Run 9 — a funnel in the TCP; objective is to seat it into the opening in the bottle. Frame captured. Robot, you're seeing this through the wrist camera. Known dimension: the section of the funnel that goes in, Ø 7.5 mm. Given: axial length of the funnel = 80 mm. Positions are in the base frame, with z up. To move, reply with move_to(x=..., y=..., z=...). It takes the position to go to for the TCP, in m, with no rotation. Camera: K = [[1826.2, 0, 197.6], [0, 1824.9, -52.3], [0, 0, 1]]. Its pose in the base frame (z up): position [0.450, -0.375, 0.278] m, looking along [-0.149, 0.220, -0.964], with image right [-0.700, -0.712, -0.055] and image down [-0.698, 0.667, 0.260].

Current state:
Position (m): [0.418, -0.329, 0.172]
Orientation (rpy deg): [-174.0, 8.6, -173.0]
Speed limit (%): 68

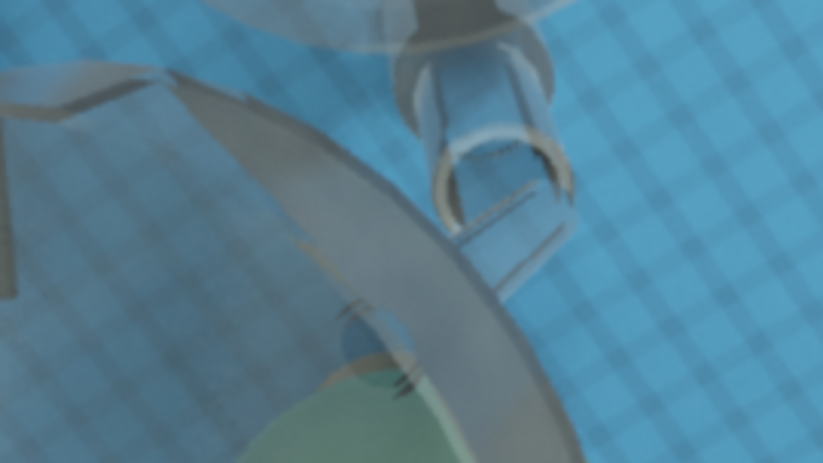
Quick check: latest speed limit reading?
68%
